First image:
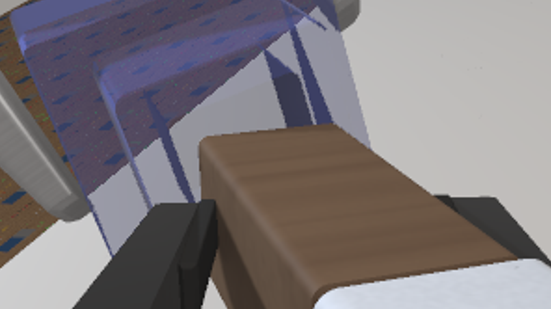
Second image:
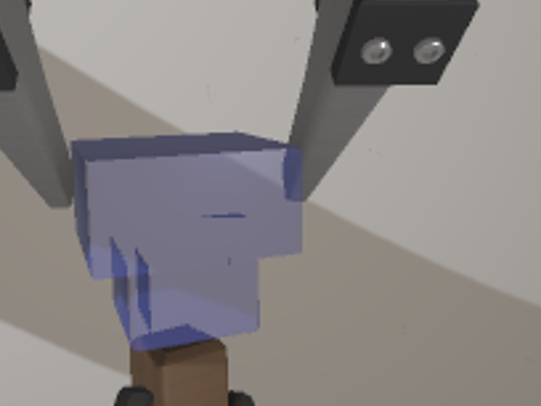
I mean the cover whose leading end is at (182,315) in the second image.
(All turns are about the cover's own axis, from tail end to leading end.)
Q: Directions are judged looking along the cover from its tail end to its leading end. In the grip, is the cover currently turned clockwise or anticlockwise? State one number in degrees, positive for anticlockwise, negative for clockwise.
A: 15
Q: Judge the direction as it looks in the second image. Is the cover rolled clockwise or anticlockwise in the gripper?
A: Anticlockwise
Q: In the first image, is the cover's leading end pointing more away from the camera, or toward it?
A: Toward
